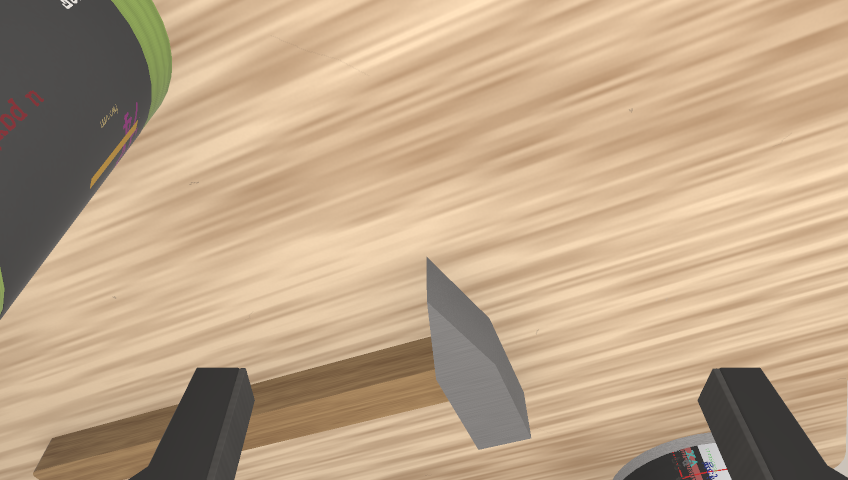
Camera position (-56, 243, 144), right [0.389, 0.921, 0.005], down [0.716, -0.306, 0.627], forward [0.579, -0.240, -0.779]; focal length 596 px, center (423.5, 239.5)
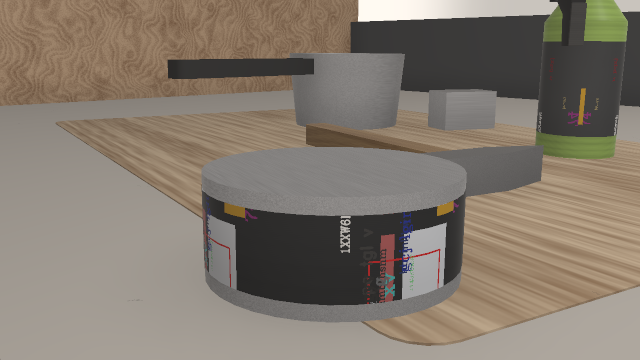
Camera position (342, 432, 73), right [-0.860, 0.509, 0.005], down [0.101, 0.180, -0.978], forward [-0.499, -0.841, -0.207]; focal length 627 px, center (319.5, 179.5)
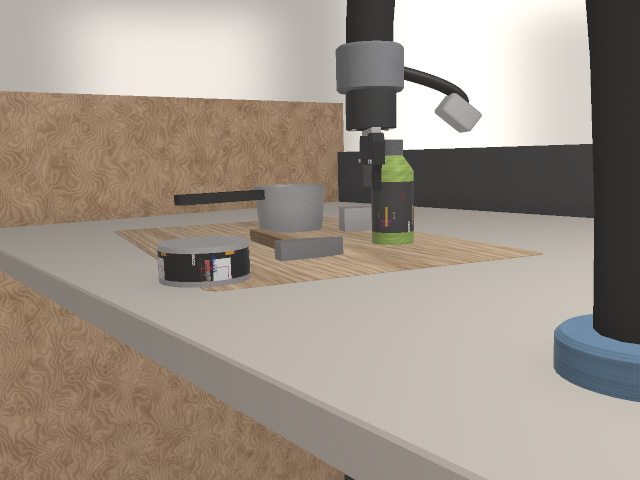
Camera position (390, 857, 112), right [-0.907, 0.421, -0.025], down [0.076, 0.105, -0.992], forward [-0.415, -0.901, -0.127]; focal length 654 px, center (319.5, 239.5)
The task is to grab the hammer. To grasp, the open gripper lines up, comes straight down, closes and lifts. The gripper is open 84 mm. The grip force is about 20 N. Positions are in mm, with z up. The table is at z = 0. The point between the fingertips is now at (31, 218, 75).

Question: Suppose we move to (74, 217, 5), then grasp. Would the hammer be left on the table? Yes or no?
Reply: No

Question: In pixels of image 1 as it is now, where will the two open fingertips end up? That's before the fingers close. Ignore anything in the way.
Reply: (373, 285) and (636, 286)

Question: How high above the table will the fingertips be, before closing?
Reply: 5 mm
